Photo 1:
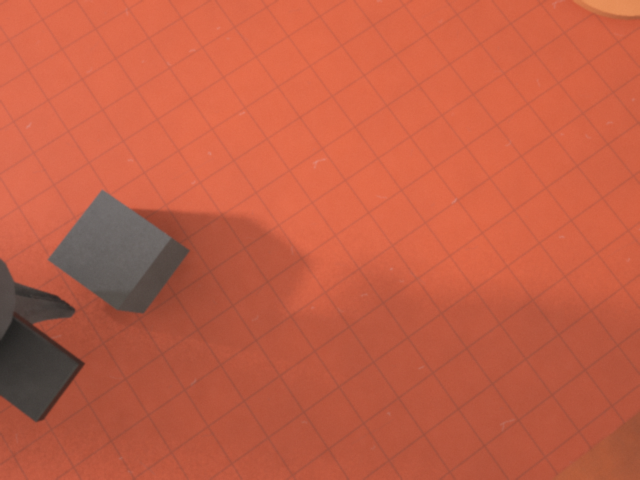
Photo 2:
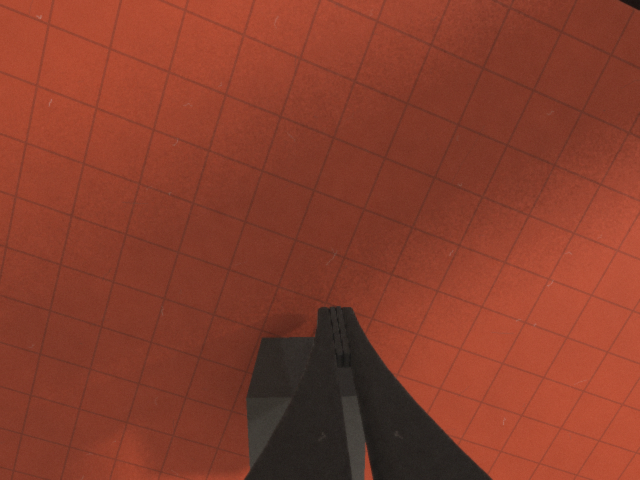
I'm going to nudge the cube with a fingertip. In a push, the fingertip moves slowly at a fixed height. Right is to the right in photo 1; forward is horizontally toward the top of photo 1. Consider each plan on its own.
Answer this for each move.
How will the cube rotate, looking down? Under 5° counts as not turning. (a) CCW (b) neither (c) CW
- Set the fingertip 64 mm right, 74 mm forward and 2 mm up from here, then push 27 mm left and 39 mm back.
b
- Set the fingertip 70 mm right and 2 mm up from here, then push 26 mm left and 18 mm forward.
b
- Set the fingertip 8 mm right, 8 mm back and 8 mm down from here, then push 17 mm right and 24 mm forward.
b
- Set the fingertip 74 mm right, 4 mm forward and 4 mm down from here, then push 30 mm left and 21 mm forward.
a
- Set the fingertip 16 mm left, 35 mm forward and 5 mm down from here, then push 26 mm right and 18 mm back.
a
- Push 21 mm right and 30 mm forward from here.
c
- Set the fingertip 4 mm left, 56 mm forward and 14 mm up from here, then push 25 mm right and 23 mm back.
b
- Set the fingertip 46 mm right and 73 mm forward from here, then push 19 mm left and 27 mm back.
a
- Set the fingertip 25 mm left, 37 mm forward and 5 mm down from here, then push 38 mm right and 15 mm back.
a
